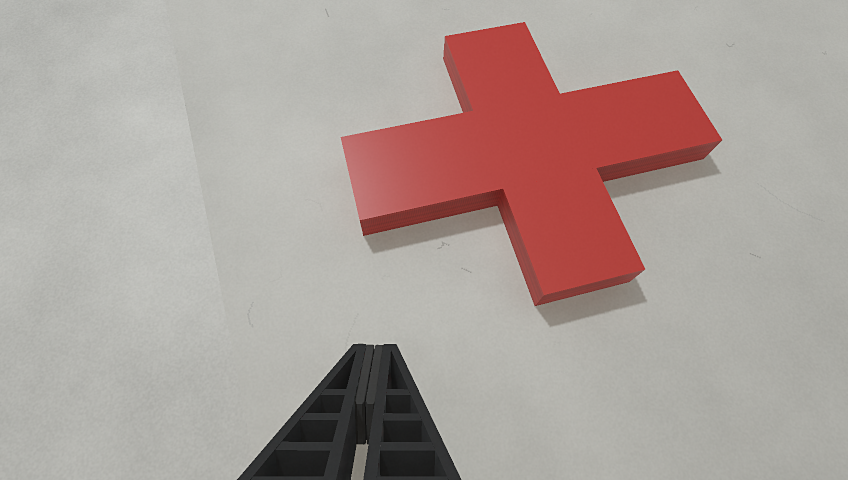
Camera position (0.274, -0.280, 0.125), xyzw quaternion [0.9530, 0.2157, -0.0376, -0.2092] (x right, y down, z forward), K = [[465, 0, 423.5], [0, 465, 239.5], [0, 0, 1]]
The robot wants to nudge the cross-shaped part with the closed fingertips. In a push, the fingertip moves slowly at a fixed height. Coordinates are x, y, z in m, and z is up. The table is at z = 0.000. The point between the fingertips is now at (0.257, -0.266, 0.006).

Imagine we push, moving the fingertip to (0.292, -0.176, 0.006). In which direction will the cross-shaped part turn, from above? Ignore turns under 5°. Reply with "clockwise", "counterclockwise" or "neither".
counterclockwise

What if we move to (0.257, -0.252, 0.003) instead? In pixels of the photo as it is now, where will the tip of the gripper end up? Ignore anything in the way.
(401, 315)

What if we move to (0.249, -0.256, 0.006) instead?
(366, 315)

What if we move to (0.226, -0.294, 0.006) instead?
(207, 413)

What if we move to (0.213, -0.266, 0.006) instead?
(228, 290)
